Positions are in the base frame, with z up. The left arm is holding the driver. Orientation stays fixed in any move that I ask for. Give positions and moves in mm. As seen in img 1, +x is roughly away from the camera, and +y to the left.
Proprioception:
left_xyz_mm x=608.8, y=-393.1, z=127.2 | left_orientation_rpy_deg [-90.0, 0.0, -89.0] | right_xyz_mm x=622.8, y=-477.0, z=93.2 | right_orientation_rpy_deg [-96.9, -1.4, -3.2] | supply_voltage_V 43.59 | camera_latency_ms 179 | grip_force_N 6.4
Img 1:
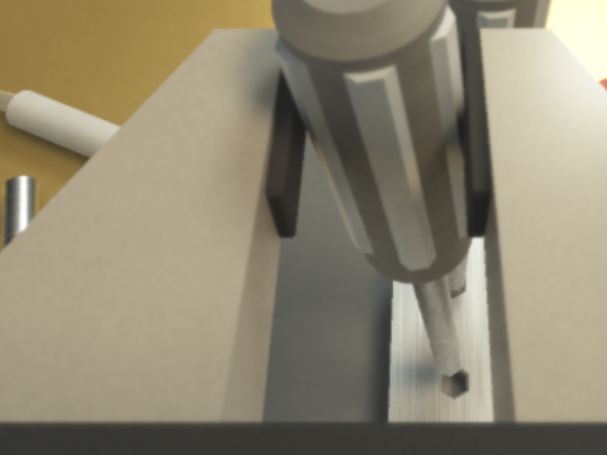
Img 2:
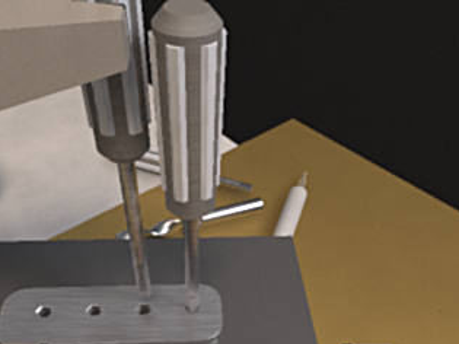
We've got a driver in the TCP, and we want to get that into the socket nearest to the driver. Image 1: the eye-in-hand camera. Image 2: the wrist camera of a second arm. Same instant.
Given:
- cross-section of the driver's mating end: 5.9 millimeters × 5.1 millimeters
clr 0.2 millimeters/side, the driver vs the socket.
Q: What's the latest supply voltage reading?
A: 43.59 V
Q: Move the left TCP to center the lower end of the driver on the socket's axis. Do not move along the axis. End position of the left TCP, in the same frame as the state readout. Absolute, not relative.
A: x=607.4, y=-394.4, z=127.2
